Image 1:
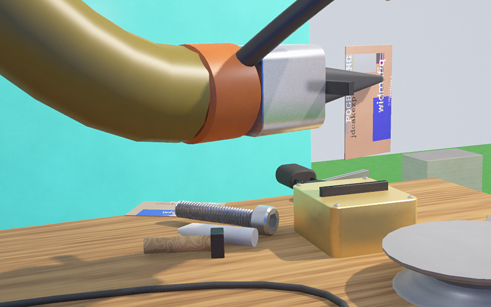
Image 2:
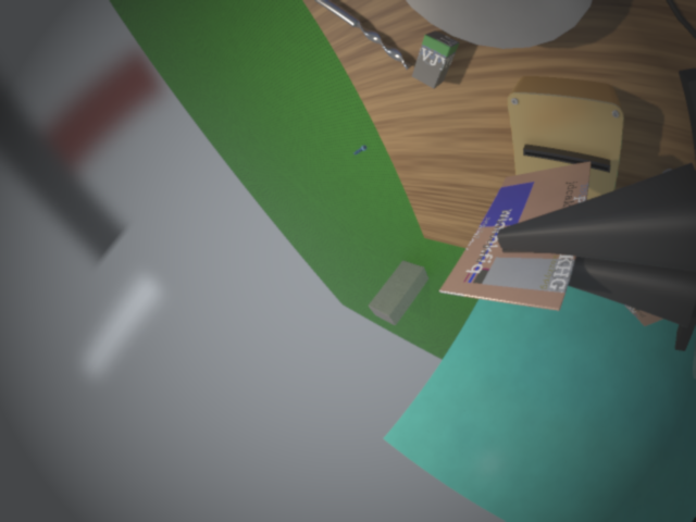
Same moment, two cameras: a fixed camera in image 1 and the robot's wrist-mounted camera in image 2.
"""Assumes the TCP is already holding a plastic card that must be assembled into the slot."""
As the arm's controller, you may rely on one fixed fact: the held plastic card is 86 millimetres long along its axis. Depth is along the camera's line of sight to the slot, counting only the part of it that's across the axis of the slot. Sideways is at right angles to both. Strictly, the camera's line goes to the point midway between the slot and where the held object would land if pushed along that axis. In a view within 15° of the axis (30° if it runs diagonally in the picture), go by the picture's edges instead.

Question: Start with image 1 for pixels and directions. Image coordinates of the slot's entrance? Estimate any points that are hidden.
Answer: [354, 183]
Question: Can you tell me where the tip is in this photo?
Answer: [368, 155]
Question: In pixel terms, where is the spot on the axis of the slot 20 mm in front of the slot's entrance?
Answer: [353, 159]
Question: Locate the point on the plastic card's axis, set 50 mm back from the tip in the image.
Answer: [368, 92]
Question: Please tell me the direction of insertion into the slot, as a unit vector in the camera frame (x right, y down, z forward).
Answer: [0.03, 0.98, 0.17]
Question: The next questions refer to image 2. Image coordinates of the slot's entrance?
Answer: [566, 159]
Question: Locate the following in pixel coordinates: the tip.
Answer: [546, 170]
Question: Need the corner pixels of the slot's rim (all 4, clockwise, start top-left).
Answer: [525, 151], [607, 167], [607, 170], [525, 154]
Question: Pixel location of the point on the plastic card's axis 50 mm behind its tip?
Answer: [523, 232]
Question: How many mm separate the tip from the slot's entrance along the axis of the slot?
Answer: 23 mm
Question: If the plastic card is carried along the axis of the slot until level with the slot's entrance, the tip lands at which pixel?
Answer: [551, 150]
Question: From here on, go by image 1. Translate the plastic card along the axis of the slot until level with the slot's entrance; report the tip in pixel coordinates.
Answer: [368, 184]
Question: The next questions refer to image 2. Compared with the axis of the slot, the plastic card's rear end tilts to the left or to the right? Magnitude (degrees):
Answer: left, 0.8°
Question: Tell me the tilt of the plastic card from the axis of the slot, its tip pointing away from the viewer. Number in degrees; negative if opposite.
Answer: -0.1
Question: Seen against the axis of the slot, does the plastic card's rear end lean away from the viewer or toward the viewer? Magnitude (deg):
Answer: away, 0.1°
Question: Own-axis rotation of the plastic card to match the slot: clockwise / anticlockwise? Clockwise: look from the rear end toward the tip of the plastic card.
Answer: clockwise
